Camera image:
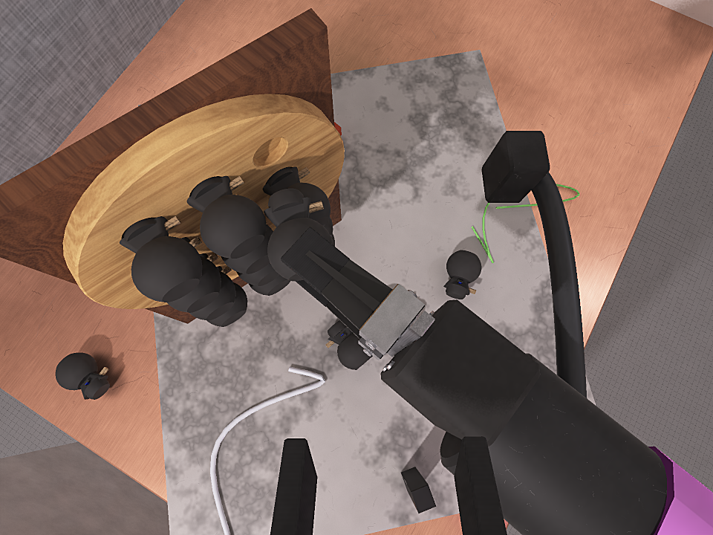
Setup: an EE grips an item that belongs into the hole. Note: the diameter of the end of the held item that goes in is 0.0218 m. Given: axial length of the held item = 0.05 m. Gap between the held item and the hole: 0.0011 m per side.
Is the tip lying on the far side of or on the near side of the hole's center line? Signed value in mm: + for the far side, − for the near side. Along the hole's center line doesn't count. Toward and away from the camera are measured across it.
-1.5

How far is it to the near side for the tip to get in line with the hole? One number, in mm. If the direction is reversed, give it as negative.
-1.5

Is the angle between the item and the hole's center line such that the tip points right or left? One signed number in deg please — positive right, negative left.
+18

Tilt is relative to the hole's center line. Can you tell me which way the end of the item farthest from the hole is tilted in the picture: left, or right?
Left

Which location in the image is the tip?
(284, 196)

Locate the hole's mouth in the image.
(270, 152)

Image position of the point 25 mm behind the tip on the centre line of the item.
(296, 234)

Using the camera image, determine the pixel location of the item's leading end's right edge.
(299, 191)

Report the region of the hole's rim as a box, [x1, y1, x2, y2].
[253, 138, 287, 166]

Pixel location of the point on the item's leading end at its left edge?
(270, 201)

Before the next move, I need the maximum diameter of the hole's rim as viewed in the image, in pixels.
39 px

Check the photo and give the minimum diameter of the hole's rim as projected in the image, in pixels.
21 px

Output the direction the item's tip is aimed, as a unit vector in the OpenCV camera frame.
[-0.31, -0.92, 0.24]

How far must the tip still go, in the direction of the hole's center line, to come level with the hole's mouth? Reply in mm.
29.6 mm

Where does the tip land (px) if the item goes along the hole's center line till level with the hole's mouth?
(258, 160)

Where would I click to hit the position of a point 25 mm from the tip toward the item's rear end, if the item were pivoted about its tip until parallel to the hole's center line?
(308, 228)

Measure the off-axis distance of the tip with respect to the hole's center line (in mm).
9.2 mm
